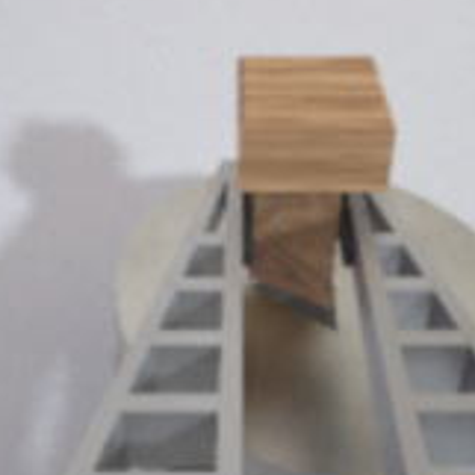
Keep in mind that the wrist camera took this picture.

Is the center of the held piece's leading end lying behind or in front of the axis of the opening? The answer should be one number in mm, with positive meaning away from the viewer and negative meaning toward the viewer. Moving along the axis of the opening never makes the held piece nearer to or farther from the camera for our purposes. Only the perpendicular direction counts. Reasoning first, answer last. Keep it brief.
Lower end at [299, 276], opening at [306, 292]
Gap along the axis ≈ 2.4 mm
Pushed straight in, it lands at [298, 285]
Its miss has a component of 5.1 px away from the viewer
Scale that way ≈ 3.39 px/mm
Offset = 5.1 / 3.39 = 1.5 mm
Answer: 1.5

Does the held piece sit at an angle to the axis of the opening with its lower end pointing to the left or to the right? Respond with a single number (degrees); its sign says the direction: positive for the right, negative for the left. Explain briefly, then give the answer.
Lower end at [299, 276]
30 mm back along its center line: [307, 152]
If it were straight, that would be at [327, 153]
The difference has a component of 19.6 px to the left
At about 5.64 px/mm, that's 19.6 / 5.64 = 3.5 mm
Its top leans asin(3.5 / 30) = 7° that way, so its lower end points to the right
Answer: 7

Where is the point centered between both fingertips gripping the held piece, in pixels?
[290, 170]
